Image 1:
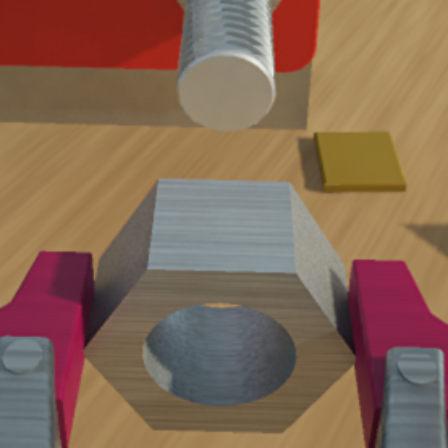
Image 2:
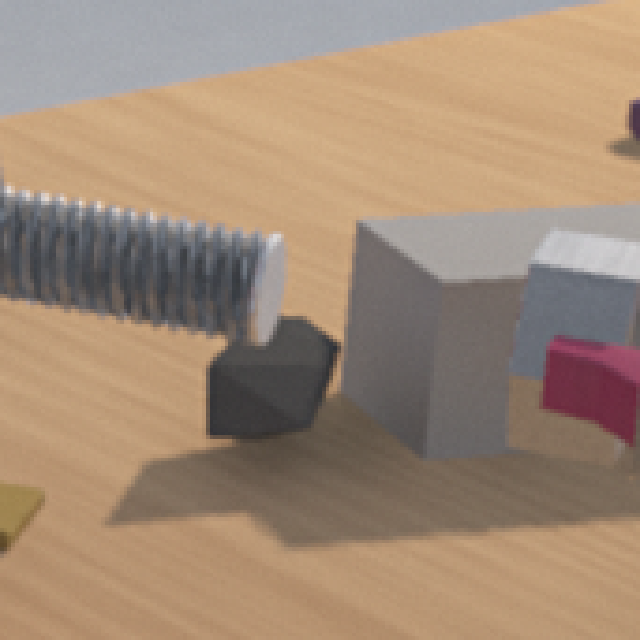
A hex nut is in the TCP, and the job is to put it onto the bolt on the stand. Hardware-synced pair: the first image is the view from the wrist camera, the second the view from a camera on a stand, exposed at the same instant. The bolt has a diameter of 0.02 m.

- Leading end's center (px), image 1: (221, 260)
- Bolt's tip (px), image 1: (225, 94)
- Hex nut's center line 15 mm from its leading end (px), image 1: (219, 344)
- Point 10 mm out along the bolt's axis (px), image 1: (225, 125)
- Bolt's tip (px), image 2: (272, 291)
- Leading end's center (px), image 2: (529, 336)
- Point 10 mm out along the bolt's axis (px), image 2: (330, 301)
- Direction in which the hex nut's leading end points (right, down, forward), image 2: [-0.91, -0.16, 0.37]
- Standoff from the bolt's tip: 42.9 mm
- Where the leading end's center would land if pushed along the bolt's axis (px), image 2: (272, 290)
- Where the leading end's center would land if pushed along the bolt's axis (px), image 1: (226, 93)
